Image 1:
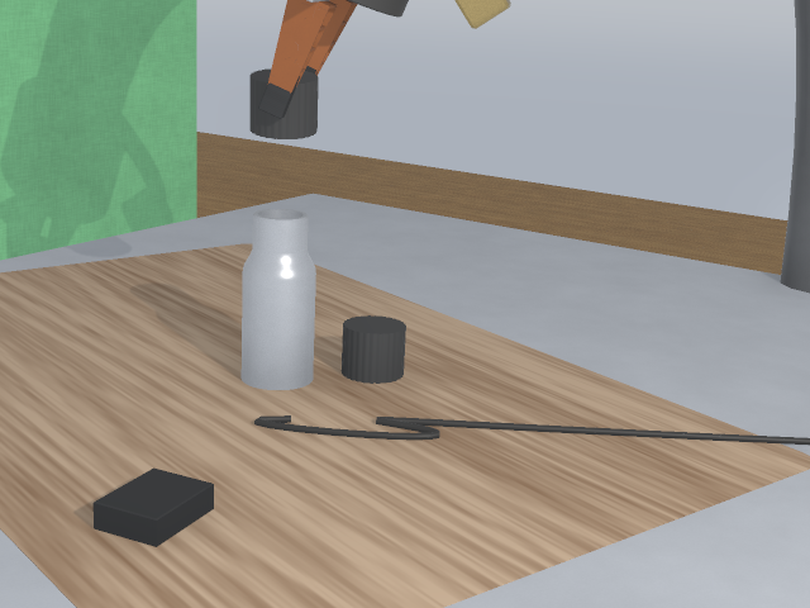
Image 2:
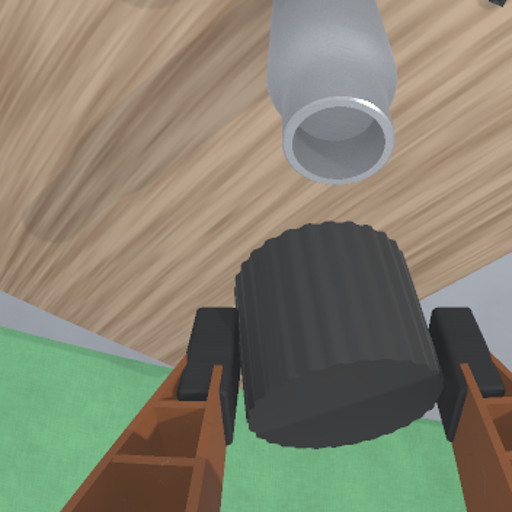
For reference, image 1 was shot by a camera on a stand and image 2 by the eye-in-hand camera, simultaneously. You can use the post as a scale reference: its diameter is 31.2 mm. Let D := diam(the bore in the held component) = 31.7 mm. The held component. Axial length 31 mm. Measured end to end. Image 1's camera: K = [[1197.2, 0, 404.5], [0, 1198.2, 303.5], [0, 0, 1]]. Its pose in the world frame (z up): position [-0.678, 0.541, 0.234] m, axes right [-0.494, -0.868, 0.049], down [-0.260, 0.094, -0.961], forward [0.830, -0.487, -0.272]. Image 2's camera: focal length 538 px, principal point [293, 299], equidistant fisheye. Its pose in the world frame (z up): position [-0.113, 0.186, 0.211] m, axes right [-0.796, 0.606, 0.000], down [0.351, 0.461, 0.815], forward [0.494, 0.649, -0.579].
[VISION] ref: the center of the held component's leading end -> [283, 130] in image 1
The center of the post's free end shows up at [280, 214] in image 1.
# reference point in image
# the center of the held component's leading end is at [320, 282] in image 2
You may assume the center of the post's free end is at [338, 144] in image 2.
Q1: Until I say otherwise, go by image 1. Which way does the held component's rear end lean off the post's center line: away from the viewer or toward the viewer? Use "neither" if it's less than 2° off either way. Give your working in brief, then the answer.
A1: If it were straight, the held component would be seen about 82° from end-on
It's seen about 74° from end-on
Its rear end leans 82 - 74 = 8° toward the viewer, so its leading end points away from the viewer
So: toward
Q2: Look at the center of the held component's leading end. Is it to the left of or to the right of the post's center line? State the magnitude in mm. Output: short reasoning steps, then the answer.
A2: Leading end at [283, 130], post at [280, 214]
Gap along the axis ≈ 46.6 mm
Pushed straight on, it lands at [281, 211]
Its miss has a component of 1.1 px to the right
Scale that way ≈ 1.77 px/mm
Offset = 1.1 / 1.77 = 0.6 mm
So: 0.6 mm right
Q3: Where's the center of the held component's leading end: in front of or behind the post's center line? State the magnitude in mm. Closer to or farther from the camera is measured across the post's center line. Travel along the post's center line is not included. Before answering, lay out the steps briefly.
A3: Image 1: leading end at [283, 130], post at [280, 214]
Image 2: leading end at [320, 282], post at [338, 144]
Let g be the gap along the axis, d the offset away from image 1's camera, and s the offset to the right in image 1
s ≈ 0.6 mm
In image 1 it looks 47.0 mm out along the axis: 0.98 g + 0.2 d = 47.0
In image 2 it looks -6.5 mm across the axis (right is positive): -1.0 d - 0.09 s = -6.5
Solving: g = 46.6 mm, d = 6.4 mm
So: 6.4 mm behind
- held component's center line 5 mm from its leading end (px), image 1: [283, 121]
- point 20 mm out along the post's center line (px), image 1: [281, 179]
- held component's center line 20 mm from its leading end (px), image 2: [337, 362]
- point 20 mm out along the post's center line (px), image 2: [343, 194]
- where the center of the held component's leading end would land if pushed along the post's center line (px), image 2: [315, 146]
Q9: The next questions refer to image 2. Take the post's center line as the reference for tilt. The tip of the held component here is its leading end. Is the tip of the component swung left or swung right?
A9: It's swung left.
